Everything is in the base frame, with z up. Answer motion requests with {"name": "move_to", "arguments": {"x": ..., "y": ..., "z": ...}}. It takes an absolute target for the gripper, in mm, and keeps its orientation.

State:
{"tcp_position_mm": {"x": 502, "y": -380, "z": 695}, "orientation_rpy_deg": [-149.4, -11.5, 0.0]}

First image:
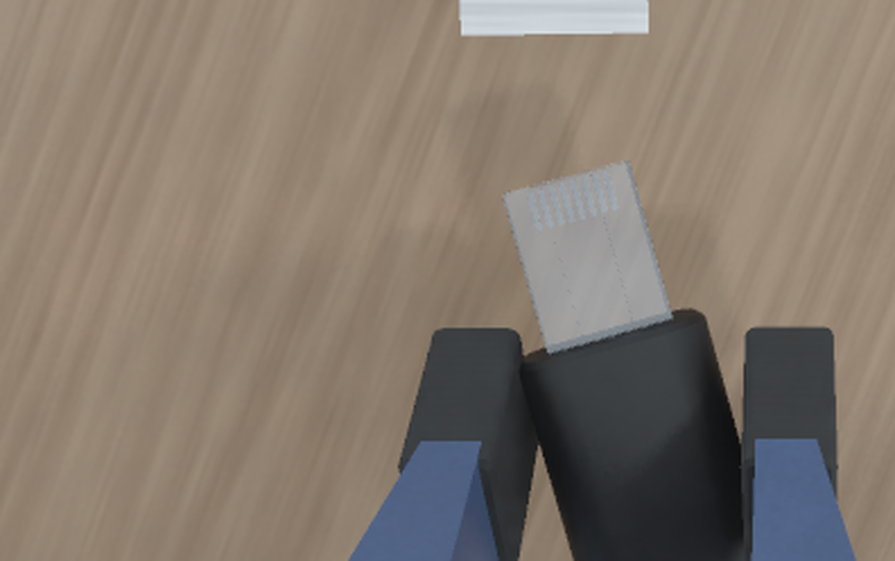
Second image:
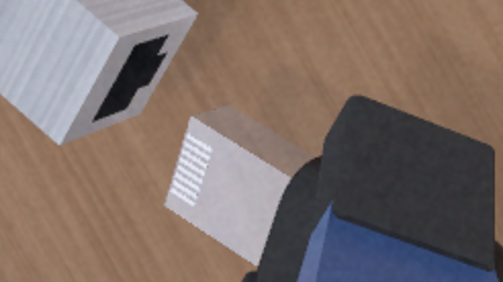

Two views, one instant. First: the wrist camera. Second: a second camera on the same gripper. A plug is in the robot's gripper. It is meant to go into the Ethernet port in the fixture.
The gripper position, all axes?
{"x": 502, "y": -380, "z": 695}
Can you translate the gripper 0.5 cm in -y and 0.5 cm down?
{"name": "move_to", "arguments": {"x": 502, "y": -385, "z": 690}}
